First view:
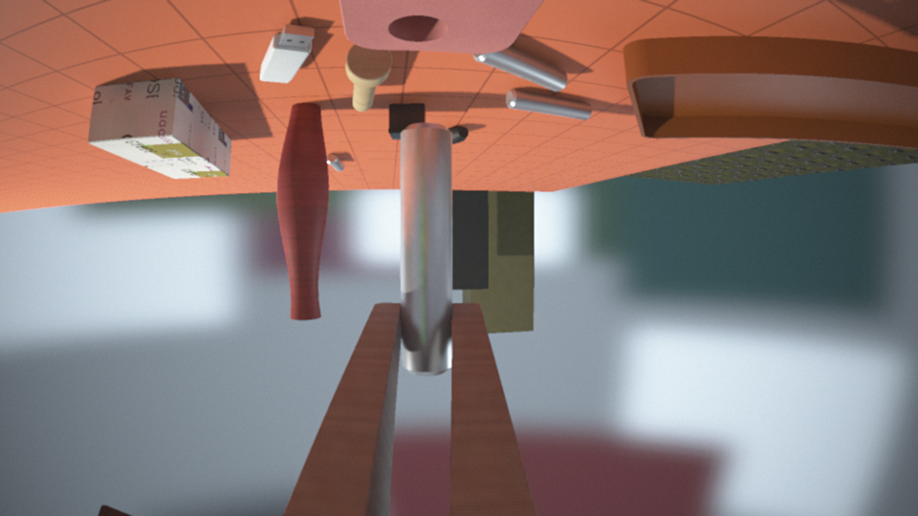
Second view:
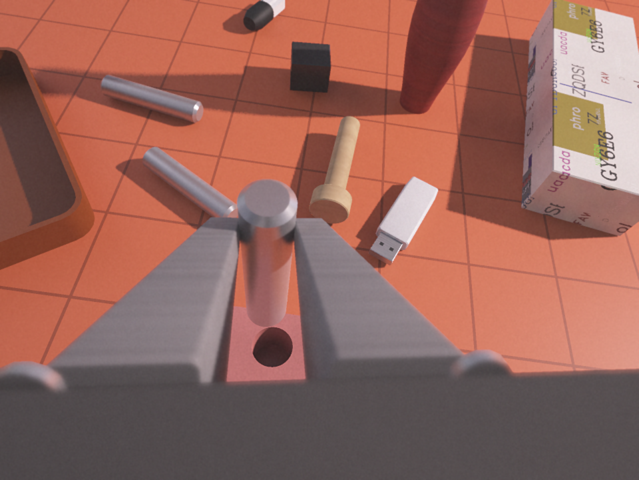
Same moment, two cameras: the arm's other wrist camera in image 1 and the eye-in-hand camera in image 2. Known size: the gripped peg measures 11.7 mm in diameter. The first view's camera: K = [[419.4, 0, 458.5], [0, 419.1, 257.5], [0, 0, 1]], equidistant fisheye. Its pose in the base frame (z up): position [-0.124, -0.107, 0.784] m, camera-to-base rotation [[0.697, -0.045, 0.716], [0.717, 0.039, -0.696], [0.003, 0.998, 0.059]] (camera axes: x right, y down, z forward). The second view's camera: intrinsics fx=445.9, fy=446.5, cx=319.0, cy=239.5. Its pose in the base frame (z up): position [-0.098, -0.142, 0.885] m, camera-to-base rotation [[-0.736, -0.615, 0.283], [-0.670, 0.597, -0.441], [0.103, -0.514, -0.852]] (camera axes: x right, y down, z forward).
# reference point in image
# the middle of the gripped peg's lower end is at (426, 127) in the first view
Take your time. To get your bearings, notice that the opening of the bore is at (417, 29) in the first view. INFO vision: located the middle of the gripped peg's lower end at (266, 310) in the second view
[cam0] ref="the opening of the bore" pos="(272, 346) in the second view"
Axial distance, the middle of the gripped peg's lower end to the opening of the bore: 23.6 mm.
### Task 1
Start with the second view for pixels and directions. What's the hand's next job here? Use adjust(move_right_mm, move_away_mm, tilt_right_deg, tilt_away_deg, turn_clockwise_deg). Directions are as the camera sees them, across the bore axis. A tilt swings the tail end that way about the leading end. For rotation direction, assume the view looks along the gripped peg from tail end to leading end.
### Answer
adjust(2.1, -3.7, 0, 0, 0)
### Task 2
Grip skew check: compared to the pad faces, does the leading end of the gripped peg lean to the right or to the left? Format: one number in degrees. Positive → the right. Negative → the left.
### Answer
0
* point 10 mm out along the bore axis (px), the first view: (416, 67)
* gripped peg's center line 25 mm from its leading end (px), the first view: (426, 236)
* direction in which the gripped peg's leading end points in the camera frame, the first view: [0.00, -1.00, -0.06]
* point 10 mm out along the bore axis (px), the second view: (272, 336)
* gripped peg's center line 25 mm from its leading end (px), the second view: (266, 271)
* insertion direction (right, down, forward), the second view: [-0.10, 0.51, 0.85]
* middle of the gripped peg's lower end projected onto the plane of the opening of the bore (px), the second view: (266, 336)
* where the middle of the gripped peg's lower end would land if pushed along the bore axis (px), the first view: (427, 35)
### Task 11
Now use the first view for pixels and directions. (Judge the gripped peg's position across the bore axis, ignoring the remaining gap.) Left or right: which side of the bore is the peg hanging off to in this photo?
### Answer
right
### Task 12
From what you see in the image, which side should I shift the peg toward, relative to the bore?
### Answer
The left
